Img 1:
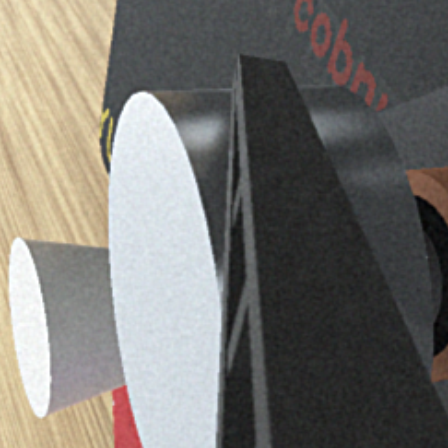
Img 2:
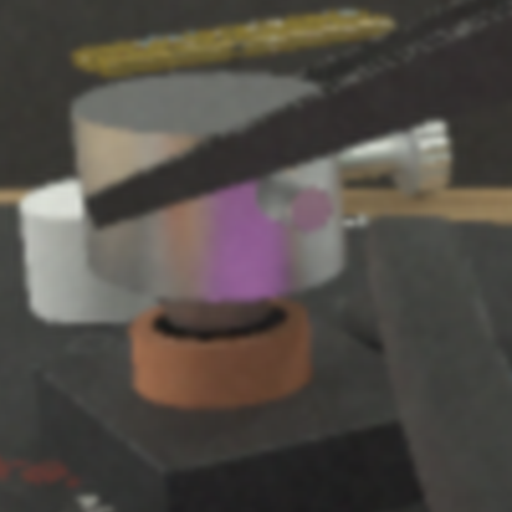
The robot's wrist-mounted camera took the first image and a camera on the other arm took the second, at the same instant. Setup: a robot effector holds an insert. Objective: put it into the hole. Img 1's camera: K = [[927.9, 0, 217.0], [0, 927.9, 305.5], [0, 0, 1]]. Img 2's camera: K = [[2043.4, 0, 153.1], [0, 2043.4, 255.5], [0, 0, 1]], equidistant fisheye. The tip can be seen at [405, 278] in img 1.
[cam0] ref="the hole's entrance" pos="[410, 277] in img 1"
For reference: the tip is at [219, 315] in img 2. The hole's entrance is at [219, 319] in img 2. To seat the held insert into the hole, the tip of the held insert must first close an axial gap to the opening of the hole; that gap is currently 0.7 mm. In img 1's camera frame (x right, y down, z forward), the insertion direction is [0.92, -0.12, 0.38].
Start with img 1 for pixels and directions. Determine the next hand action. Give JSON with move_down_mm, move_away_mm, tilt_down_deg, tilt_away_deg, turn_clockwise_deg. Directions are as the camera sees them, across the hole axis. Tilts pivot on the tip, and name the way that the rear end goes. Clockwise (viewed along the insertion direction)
{"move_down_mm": 0.0, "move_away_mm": 0.0, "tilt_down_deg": 0, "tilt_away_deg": 0, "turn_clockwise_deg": 0}
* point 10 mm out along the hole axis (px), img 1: [337, 287]
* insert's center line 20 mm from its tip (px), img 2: [208, 177]
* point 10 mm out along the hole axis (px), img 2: [214, 251]
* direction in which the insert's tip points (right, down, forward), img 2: [0.09, 0.96, 0.27]
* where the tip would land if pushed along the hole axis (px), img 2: [219, 319]
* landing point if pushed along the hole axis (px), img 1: [410, 277]
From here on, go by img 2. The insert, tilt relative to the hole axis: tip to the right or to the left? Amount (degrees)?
0°
